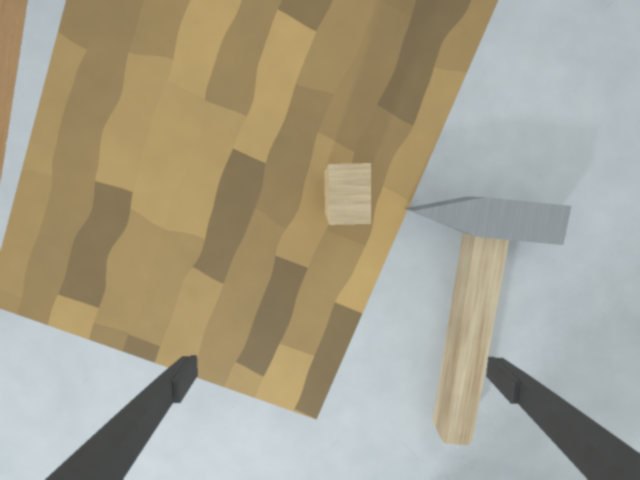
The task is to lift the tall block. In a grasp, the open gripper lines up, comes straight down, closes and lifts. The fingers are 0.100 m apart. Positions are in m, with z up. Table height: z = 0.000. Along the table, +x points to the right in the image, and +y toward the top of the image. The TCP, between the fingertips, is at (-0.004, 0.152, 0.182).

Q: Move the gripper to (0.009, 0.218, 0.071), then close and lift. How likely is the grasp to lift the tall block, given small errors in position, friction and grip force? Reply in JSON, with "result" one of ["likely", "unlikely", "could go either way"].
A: {"result": "likely"}

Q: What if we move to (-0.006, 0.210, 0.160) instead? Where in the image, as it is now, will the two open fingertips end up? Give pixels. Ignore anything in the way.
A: (205, 194) and (464, 197)

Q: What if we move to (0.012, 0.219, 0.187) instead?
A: (232, 165) and (563, 169)
